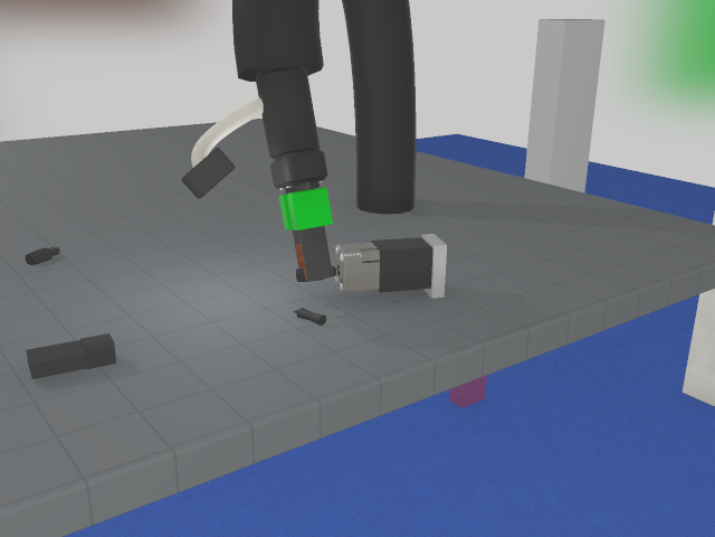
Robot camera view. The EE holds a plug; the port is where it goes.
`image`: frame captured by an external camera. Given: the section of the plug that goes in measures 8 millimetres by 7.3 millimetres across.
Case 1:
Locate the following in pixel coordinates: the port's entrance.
(338, 270)

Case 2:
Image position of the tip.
(335, 271)

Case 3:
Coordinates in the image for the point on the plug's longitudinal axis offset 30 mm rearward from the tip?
(303, 274)

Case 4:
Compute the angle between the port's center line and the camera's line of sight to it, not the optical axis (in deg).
77.9°

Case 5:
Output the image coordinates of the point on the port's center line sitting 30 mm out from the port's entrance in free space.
(306, 272)

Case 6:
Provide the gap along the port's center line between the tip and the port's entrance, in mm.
3 mm

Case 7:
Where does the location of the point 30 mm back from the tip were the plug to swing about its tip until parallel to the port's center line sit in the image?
(303, 273)

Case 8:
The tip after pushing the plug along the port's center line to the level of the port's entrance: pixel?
(339, 270)

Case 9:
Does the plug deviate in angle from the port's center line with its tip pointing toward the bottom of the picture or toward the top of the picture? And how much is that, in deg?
Up, 2.3°

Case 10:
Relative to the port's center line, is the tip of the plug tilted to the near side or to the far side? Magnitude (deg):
Unclear from this view: probably between 21.0° to the near side and 10.0° to the far side. A closer look or another angle would help.

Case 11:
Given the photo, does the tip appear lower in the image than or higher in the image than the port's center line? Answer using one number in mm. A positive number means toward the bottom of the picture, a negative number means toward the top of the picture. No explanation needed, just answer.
1

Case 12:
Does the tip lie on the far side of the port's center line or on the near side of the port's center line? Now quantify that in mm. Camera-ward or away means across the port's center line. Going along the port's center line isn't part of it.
Unclear from this view: somewhere between 5 mm to the near side and 15 mm to the far side. I'd look again from closer, or from another side.

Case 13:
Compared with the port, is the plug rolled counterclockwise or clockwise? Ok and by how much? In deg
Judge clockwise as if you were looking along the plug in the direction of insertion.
Can't tell exactly from this view: probably between 48.0° clockwise and 11.0° counterclockwise. I'd look again from closer, or from another side.
